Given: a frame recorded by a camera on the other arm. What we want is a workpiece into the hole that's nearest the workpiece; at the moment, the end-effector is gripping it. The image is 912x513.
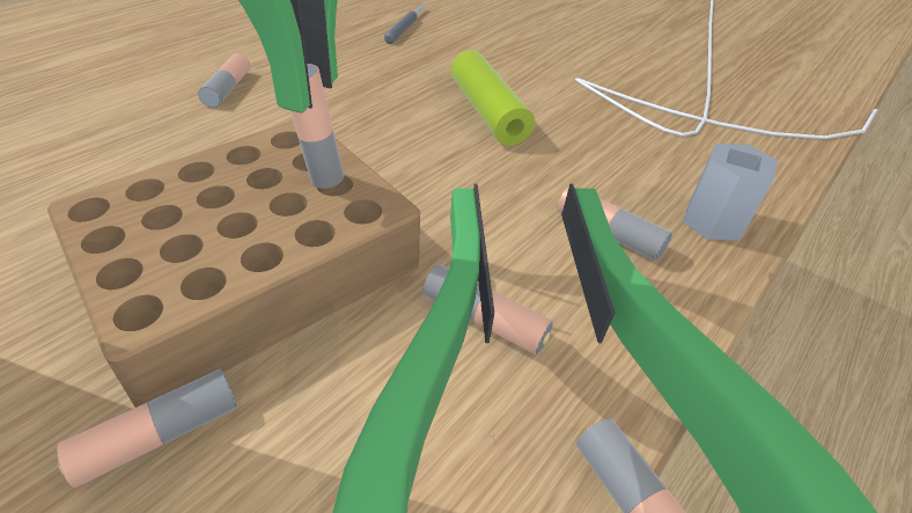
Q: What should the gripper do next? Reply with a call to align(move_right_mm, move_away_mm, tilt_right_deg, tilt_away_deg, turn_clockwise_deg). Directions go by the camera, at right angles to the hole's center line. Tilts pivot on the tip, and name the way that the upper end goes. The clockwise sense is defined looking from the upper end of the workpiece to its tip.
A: align(2.8, -3.9, 7, 1, 0)
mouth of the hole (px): (334, 185)
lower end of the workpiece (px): (327, 178)
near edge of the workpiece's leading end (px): (328, 188)
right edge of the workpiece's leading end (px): (344, 175)
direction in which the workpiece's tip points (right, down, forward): [0.10, 0.72, 0.68]
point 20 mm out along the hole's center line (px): (330, 145)
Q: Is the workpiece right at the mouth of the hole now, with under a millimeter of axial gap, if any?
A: yes
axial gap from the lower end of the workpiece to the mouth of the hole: 0.1 cm
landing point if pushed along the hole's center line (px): (327, 180)
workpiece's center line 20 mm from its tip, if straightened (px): (323, 138)
